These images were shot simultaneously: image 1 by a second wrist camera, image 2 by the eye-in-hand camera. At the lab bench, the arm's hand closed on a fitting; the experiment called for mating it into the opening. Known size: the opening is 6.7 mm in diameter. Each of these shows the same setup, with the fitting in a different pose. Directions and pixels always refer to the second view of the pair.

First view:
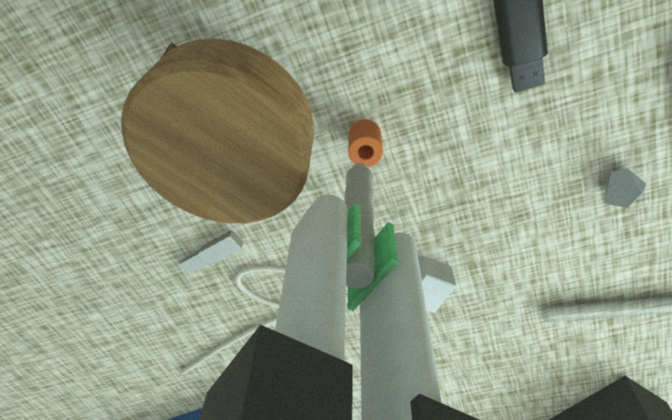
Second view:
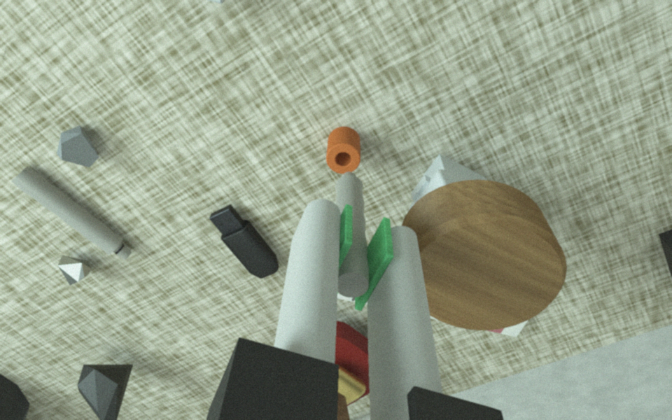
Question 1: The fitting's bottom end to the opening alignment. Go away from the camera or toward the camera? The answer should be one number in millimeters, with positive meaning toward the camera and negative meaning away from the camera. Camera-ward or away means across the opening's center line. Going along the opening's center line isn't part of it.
0.1
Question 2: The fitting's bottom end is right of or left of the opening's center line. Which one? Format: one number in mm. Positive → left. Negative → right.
-2.5
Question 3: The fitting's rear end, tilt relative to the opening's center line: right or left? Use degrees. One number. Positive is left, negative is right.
-1

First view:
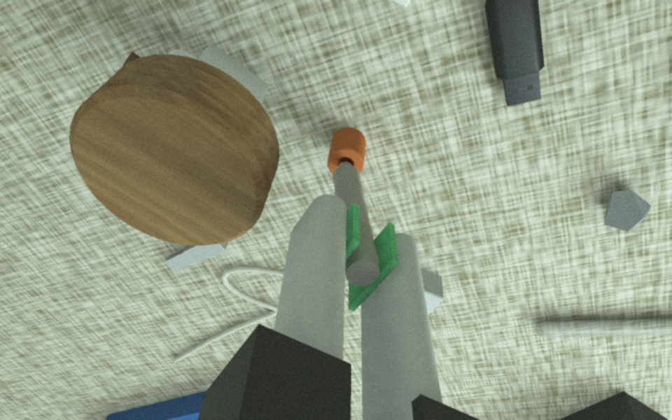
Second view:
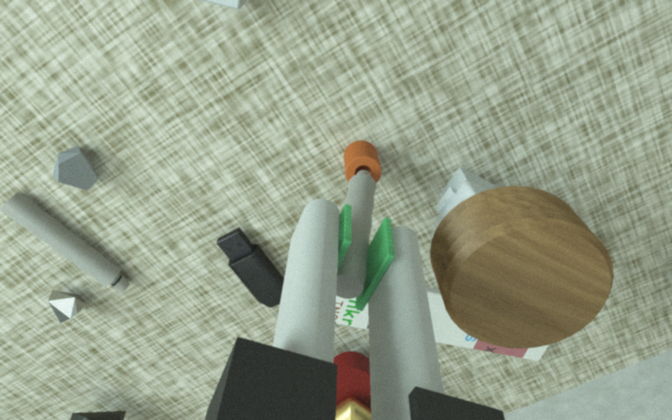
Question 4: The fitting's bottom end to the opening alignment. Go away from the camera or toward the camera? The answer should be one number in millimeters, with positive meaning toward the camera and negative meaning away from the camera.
-0.1
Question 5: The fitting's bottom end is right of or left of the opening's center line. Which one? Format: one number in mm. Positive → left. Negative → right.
-0.1
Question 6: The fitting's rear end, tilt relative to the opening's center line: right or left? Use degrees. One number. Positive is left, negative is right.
10

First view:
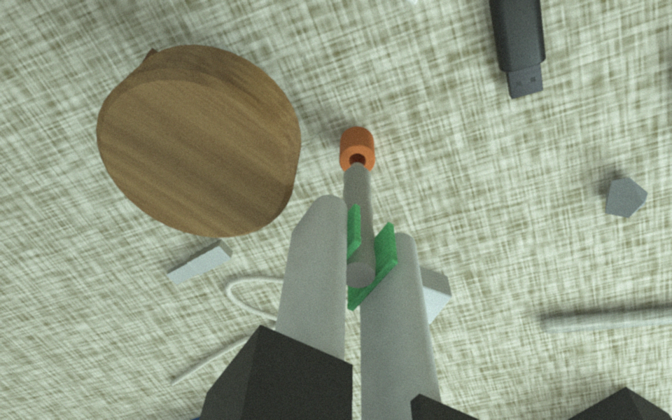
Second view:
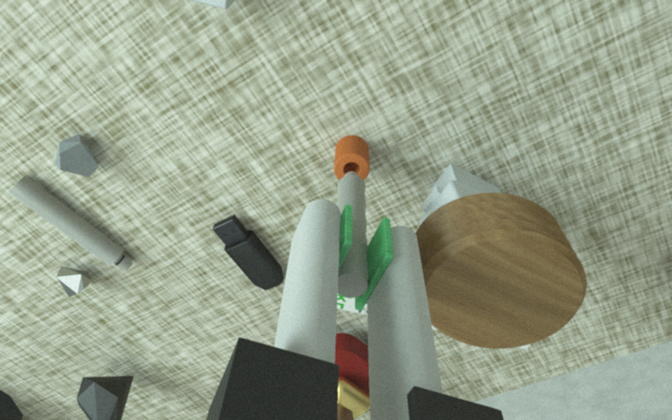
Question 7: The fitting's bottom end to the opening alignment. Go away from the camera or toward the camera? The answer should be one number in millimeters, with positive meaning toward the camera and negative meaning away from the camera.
0.0
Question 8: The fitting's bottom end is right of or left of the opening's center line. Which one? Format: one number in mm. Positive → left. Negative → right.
0.0
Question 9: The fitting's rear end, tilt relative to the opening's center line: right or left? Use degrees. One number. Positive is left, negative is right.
0

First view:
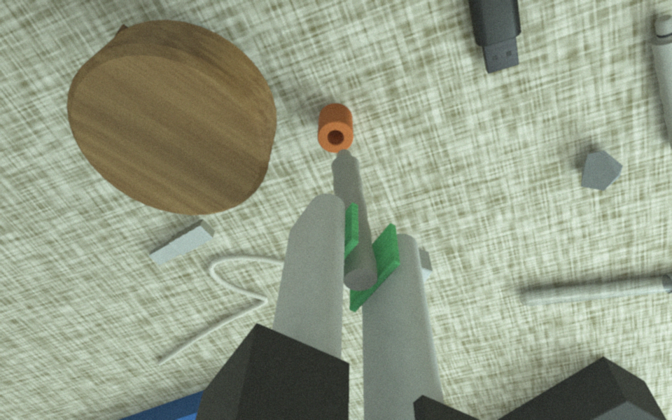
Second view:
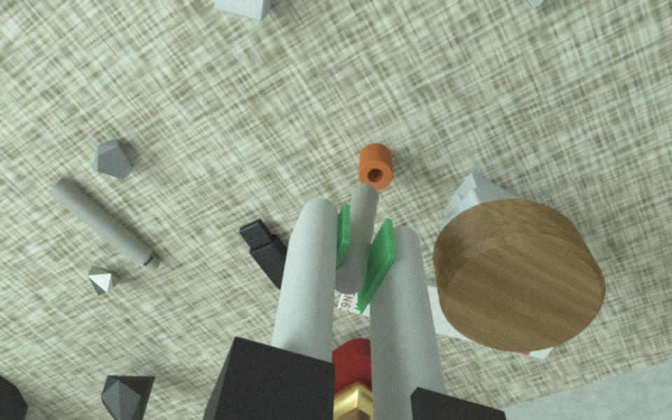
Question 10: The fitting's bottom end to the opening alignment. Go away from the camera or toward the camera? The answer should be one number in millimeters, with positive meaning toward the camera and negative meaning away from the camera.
-0.5
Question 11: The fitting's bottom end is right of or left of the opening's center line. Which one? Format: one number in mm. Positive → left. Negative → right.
3.4
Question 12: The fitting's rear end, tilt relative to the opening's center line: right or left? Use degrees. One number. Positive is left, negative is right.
5
